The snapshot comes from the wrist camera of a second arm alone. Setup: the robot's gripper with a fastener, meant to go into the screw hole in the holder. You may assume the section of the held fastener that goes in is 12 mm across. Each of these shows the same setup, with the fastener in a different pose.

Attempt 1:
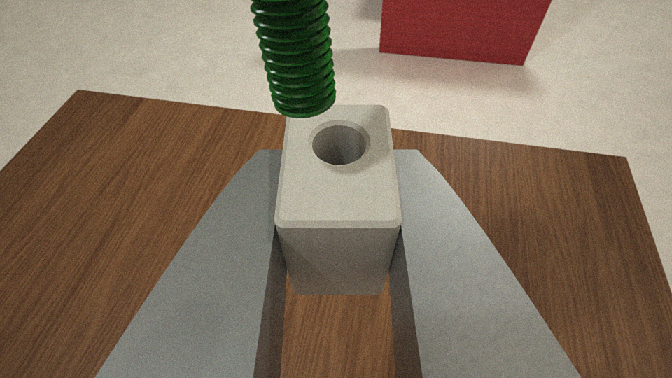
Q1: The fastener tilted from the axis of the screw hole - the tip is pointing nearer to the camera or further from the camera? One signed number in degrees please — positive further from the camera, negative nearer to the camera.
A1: -7
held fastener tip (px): (305, 100)
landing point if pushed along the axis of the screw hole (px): (310, 163)

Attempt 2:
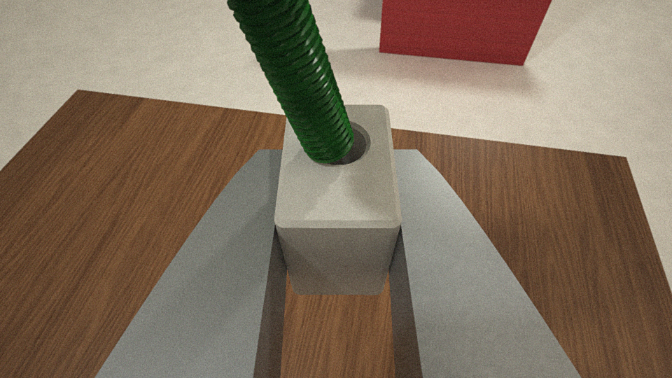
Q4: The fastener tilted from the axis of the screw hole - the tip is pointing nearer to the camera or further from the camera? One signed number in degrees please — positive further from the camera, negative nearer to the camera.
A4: +4
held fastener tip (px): (329, 143)
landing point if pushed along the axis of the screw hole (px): (329, 148)

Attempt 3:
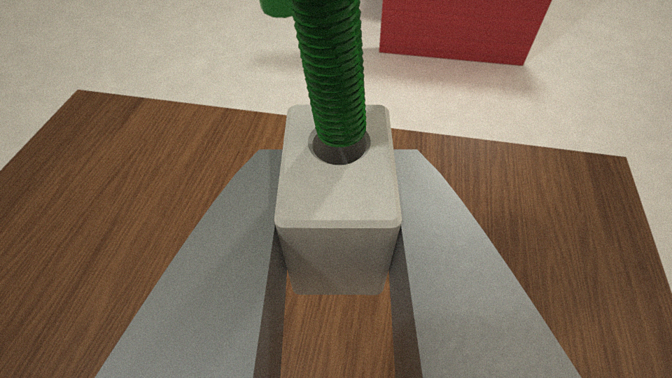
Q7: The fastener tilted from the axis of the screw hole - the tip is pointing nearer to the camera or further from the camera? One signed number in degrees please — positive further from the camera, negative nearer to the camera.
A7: +1
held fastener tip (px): (341, 129)
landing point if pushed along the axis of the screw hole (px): (341, 136)

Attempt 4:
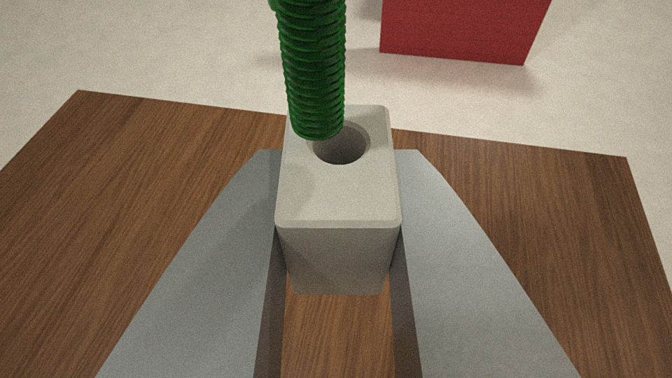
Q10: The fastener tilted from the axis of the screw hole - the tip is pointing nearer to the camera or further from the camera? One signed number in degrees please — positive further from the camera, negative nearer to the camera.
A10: 0
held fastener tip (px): (317, 123)
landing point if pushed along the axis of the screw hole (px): (318, 142)

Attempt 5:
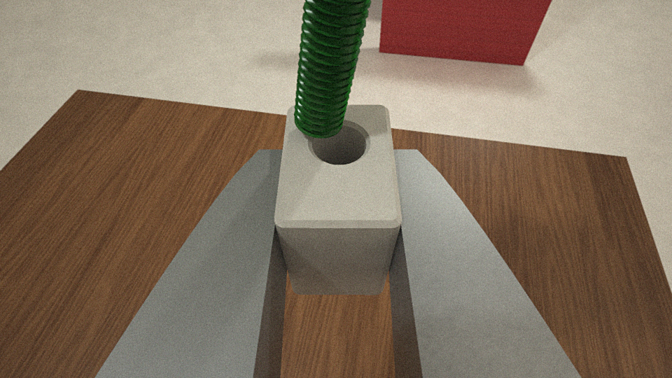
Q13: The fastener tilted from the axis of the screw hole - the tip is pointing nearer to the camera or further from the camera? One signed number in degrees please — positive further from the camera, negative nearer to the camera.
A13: -1
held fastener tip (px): (318, 122)
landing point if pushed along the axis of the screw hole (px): (318, 128)

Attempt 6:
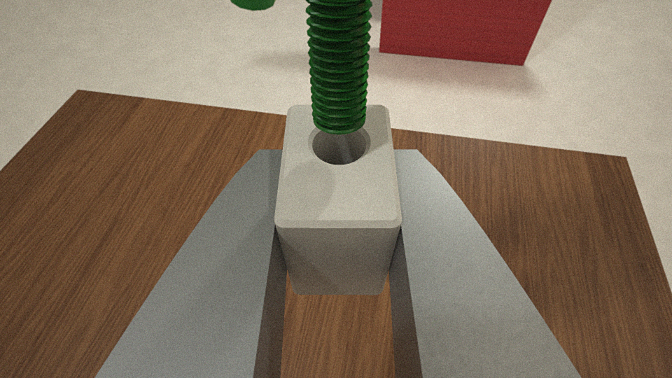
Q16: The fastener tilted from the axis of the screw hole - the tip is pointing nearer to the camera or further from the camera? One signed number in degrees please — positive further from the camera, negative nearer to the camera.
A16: -10
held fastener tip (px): (339, 120)
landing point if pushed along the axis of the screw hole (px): (339, 142)

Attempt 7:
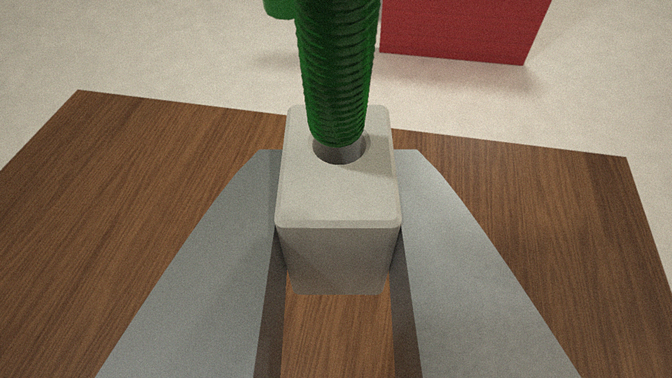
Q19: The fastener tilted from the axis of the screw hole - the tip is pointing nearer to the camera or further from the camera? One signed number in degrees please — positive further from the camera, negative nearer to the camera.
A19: +14
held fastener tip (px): (336, 124)
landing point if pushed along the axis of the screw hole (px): (336, 154)

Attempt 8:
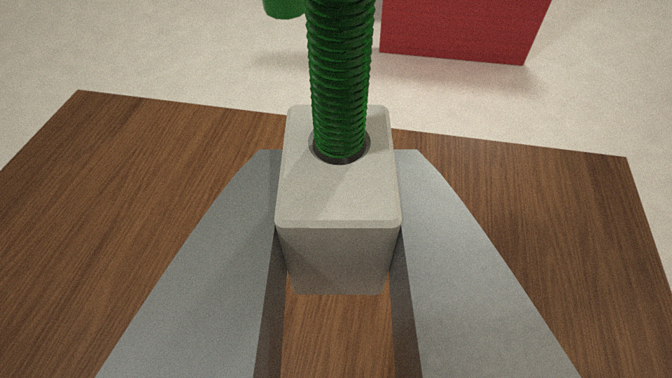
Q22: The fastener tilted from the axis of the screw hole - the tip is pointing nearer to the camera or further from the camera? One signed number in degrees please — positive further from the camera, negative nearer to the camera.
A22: 0
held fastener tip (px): (339, 140)
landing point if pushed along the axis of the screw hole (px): (339, 141)
